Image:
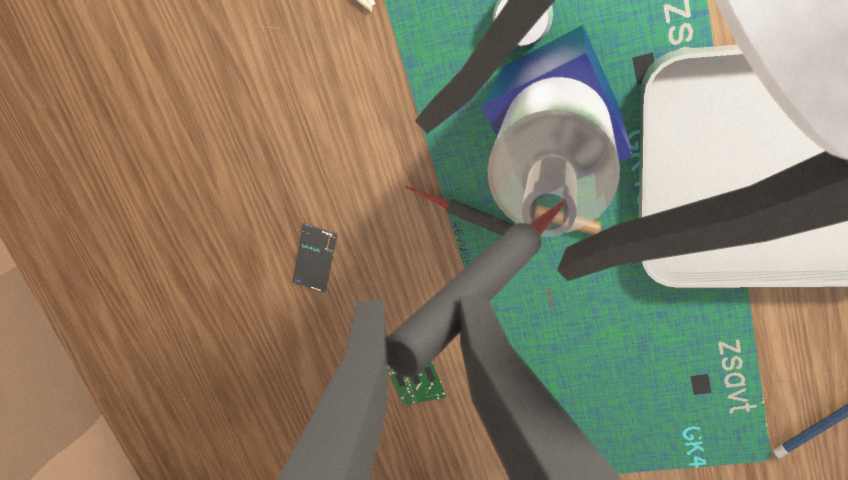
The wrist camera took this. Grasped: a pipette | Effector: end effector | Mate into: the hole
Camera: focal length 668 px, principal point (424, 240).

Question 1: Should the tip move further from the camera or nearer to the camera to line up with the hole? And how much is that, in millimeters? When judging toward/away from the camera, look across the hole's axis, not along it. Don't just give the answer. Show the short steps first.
Tip at (564, 201), hole at (548, 212)
Gap along the axis ≈ 1.7 mm
Pushed straight in, it lands at (564, 199)
Its miss has a component of 13.3 px nearer to the camera
Scale that way ≈ 2.58 px/mm
Offset = 13.3 / 2.58 = 5.2 mm
Final answer: 5.2 mm further
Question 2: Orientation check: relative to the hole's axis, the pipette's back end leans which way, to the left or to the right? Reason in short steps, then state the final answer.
Tip at (564, 201)
50 mm back along its center line: (508, 255)
If it were straight, that would be at (562, 260)
The difference has a component of 55.0 px to the left
At about 3.43 px/mm, that's 55.0 / 3.43 = 16.0 mm
Its back end leans asin(16.0 / 50) = 19° that way, so its tip points to the right
Final answer: Left
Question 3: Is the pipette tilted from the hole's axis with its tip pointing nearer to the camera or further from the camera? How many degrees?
1 degree nearer
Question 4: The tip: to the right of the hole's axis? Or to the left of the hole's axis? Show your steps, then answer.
Tip at (564, 201), hole at (548, 212)
Gap along the axis ≈ 1.7 mm
Pushed straight in, it lands at (564, 199)
Its miss has a component of 14.9 px to the right
Scale that way ≈ 2.81 px/mm
Offset = 14.9 / 2.81 = 5.3 mm
Final answer: Right
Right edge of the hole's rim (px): (568, 213)
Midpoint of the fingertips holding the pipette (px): (422, 322)
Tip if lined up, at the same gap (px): (548, 213)
